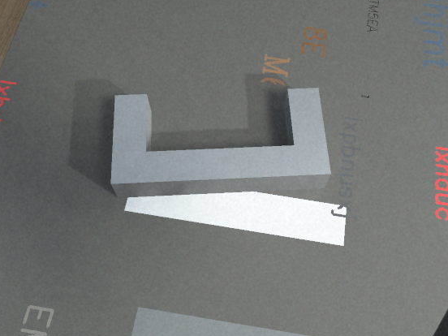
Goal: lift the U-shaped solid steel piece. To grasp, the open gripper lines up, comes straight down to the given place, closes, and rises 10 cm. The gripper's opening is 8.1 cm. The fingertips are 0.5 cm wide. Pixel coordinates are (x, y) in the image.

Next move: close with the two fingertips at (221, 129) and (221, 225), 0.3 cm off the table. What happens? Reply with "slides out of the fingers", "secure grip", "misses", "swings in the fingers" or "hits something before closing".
secure grip
